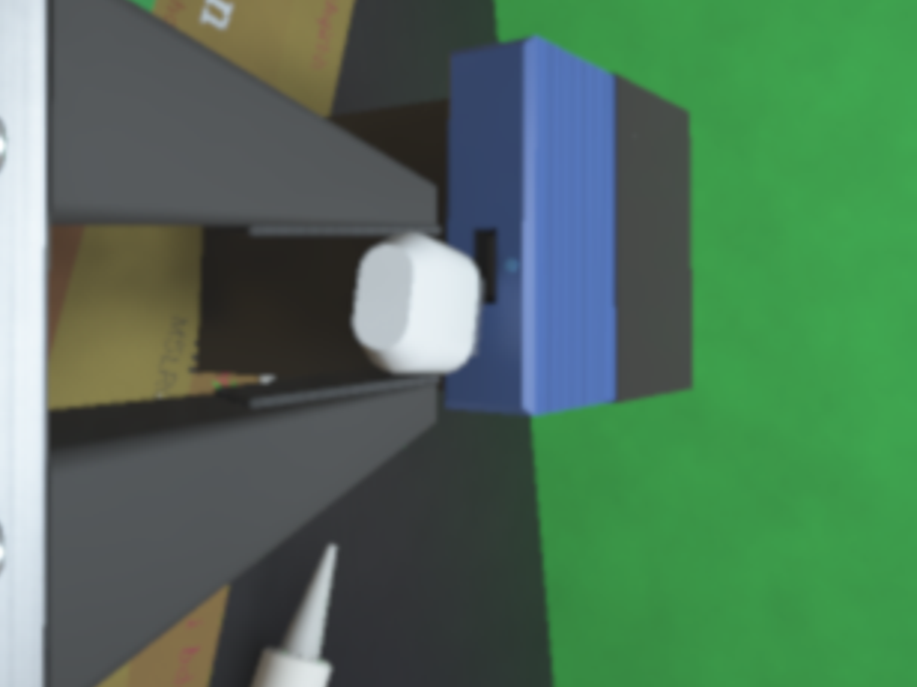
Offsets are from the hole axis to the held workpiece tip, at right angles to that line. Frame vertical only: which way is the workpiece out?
Toward the bottom
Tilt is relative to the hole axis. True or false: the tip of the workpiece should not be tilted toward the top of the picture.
False
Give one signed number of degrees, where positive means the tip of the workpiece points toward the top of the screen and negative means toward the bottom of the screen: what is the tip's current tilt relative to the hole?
-5
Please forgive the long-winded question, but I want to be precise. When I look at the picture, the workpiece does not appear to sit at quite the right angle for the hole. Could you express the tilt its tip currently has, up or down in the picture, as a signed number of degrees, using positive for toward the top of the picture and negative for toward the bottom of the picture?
-5°
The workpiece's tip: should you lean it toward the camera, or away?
toward
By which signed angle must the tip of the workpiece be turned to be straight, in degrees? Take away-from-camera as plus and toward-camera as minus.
-18°
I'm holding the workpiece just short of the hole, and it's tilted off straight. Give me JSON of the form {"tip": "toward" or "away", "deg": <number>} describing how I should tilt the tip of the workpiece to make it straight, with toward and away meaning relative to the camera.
{"tip": "toward", "deg": 18}
